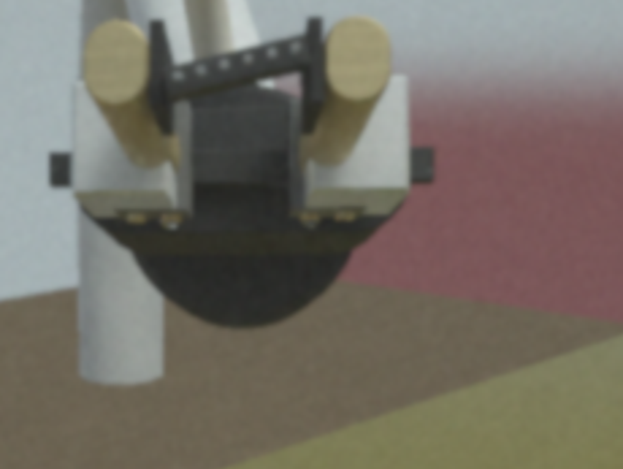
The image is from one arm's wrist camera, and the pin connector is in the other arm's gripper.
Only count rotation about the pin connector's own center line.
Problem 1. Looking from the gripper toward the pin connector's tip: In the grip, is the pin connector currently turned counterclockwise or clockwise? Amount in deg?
Clockwise, 13 degrees
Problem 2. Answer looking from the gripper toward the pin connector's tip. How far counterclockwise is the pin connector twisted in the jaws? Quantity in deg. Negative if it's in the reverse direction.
-13
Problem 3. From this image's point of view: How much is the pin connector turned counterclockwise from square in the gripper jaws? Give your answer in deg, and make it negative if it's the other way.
13
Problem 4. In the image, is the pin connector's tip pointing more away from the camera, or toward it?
Toward
